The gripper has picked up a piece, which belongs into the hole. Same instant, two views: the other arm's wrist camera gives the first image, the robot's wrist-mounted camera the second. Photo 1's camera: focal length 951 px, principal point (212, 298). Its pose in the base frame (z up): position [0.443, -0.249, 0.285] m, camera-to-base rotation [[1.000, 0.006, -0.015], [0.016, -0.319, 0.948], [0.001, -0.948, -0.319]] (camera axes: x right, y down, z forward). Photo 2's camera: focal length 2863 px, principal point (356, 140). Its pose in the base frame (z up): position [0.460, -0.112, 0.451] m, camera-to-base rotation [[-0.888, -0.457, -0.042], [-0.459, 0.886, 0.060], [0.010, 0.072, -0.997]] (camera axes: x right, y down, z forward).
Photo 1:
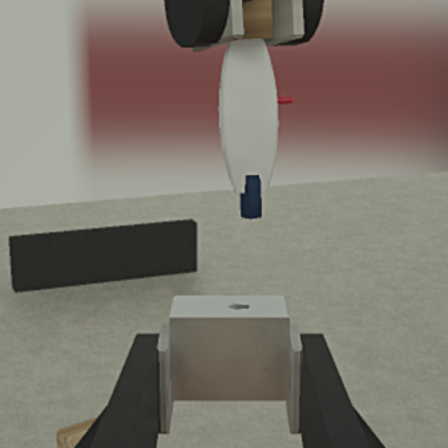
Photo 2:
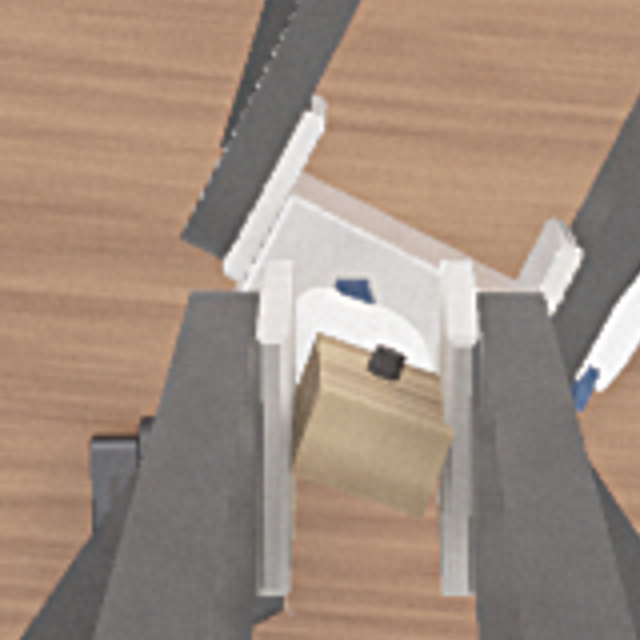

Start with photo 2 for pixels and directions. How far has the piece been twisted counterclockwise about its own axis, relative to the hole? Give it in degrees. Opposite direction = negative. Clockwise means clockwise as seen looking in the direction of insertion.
7
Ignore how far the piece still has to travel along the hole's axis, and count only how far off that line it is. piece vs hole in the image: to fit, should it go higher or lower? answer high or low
low
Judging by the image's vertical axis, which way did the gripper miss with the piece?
Up
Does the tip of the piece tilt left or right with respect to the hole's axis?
left
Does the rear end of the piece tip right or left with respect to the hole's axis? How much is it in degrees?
right, 2 degrees
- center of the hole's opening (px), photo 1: (239, 305)
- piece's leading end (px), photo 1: (251, 217)
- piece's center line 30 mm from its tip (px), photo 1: (246, 37)
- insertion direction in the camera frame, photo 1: [0.01, 0.96, 0.28]
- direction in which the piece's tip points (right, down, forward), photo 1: [0.04, 0.96, 0.27]
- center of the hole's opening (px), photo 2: (355, 313)
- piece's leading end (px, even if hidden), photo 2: (351, 299)
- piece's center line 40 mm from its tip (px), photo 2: (368, 430)
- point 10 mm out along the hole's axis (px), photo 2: (355, 337)
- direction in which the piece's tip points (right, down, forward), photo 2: [-0.03, -0.14, 0.99]
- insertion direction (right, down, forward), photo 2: [0.00, -0.12, 0.99]
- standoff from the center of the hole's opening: 17.0 mm
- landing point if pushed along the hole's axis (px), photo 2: (352, 261)
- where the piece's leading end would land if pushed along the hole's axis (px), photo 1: (251, 311)
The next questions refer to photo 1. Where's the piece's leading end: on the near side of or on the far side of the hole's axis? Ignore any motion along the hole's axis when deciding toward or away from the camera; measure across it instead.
near side
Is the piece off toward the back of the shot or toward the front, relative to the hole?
Toward the front
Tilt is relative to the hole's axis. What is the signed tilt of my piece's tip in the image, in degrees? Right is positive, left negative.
2°
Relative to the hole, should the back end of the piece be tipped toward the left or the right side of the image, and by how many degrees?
Toward the right side, 2 degrees
